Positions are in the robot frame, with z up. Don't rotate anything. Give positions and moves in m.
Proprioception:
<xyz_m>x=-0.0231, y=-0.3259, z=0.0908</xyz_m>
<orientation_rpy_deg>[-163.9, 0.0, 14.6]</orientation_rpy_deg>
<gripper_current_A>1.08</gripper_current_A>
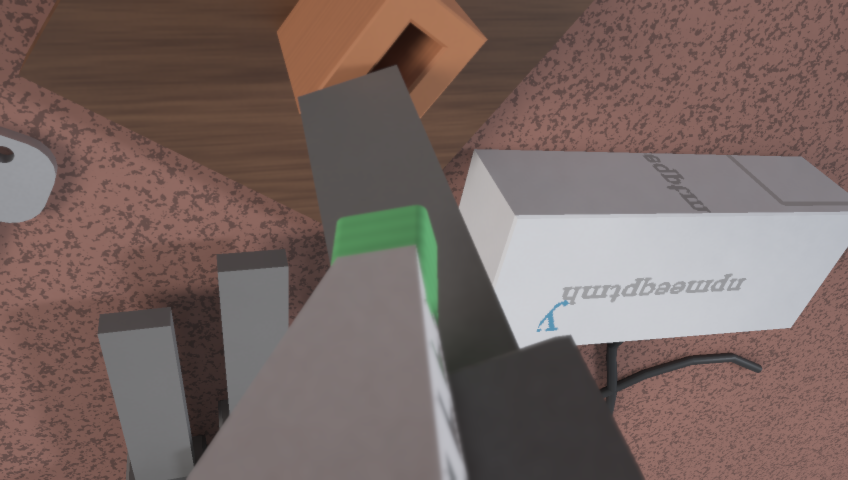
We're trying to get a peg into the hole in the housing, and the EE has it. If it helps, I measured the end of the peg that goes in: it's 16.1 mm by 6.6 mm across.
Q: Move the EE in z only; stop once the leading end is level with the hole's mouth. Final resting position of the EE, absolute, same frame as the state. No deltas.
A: x=-0.0231, y=-0.3259, z=0.0902
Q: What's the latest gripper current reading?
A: 1.08 A
